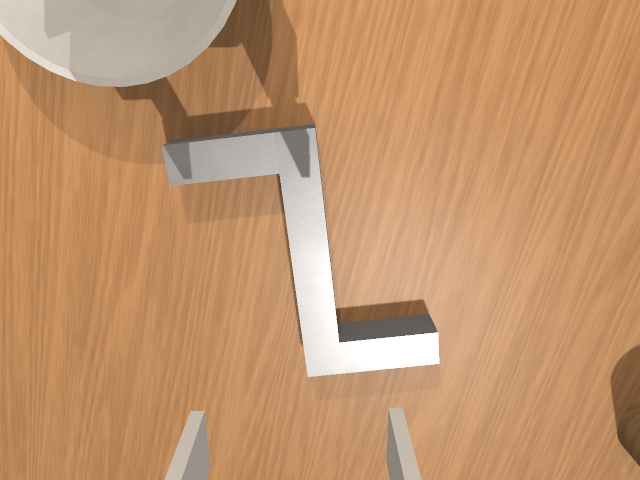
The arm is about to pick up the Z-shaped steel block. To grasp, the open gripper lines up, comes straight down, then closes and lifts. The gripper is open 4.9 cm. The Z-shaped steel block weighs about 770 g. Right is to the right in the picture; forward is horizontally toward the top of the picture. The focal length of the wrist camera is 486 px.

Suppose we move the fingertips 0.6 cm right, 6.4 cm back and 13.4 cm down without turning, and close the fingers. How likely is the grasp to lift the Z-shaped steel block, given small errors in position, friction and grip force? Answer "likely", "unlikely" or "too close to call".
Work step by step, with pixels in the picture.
Open fingertips: (274, 366) and (359, 365)
Their height above the table: 0.7 cm
Way in: a finger hits the Z-shaped steel block at (367, 370).
Answer: unlikely
